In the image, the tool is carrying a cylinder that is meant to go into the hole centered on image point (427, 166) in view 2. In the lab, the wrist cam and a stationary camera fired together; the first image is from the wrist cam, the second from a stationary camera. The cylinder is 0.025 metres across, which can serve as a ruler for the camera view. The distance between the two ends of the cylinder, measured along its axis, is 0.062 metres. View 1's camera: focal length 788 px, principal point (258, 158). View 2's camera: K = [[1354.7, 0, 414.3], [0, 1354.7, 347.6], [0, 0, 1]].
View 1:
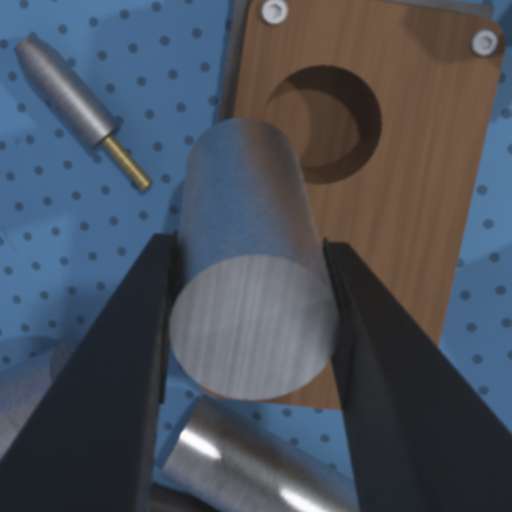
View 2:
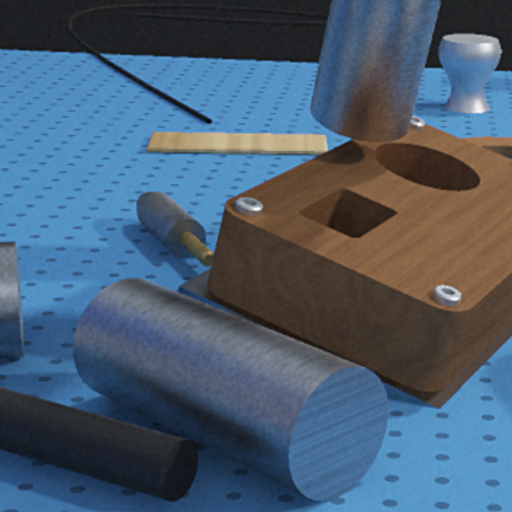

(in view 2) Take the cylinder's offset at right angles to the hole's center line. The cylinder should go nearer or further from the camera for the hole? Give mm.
Further, 5 mm.

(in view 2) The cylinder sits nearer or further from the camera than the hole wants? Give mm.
Nearer, 5 mm.

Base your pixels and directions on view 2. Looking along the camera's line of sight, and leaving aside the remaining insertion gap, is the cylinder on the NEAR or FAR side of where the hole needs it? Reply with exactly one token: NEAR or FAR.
NEAR

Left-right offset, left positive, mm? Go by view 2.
20 mm

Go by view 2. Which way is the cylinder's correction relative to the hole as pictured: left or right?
Right

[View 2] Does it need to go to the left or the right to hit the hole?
right

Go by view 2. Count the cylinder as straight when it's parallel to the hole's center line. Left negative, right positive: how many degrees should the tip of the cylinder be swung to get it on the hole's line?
-2°

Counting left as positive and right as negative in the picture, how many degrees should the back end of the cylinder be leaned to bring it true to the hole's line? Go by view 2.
-2°

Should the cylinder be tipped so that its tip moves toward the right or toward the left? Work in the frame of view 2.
Its tip should move toward the left.

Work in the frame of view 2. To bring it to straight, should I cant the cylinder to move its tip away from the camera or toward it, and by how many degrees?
Tip toward the camera, 7°
